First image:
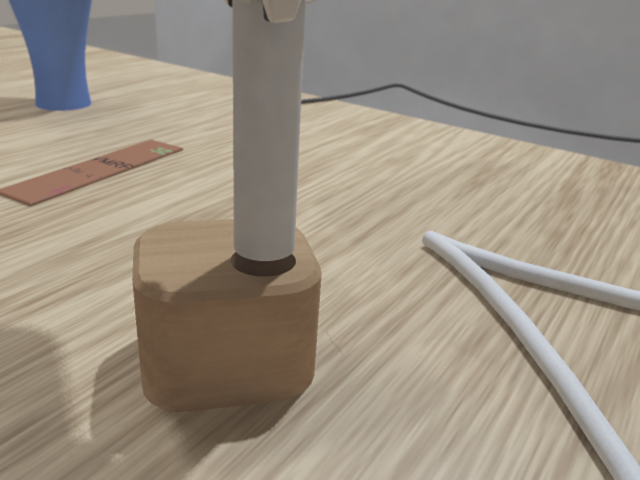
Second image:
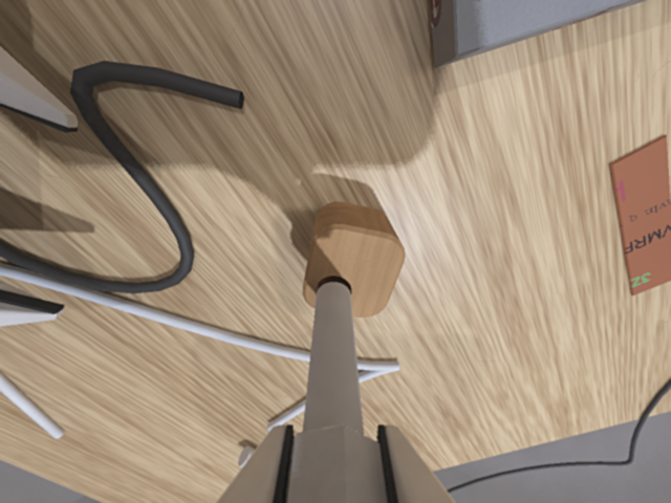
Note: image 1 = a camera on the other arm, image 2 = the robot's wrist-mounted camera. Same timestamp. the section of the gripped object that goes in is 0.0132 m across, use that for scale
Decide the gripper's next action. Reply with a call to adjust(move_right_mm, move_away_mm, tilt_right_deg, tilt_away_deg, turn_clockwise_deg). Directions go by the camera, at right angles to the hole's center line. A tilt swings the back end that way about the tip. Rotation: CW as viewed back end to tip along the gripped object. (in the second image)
adjust(0.1, -0.1, 0, 0, 0)
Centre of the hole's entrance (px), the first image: (263, 260)
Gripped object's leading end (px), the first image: (264, 246)
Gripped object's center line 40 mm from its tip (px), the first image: (268, 56)
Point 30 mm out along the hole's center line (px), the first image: (266, 126)
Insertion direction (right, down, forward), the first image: [-0.06, 0.89, 0.45]
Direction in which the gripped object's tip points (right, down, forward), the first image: [-0.06, 0.89, 0.44]
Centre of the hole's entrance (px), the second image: (333, 290)
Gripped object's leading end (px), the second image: (333, 296)
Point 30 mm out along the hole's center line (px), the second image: (333, 353)
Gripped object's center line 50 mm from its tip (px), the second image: (333, 448)
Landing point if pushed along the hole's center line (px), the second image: (333, 291)
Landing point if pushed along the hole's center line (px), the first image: (264, 260)
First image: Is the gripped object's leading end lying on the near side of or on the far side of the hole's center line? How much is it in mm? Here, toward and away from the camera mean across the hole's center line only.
0.0 mm
